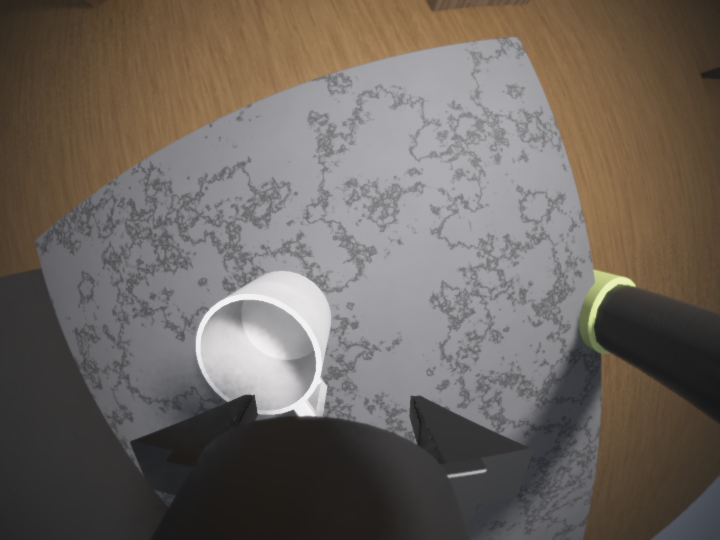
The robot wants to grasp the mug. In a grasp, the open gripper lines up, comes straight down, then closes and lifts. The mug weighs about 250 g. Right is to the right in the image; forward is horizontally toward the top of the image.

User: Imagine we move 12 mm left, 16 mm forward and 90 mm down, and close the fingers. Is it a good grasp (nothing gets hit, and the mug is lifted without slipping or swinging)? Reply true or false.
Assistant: true

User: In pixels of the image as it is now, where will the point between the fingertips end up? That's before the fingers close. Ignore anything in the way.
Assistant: (321, 314)

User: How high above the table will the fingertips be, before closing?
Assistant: 72 mm

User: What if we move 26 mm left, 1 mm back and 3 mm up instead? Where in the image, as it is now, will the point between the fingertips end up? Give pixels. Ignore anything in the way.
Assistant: (270, 409)

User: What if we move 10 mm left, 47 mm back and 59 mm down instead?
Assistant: (324, 418)

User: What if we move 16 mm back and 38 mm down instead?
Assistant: (336, 394)

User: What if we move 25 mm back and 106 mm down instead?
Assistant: (341, 360)

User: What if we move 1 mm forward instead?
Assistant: (331, 405)

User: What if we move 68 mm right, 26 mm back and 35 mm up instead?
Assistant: (500, 492)

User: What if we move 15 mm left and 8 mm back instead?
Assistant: (299, 421)

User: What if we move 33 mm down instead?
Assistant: (335, 374)
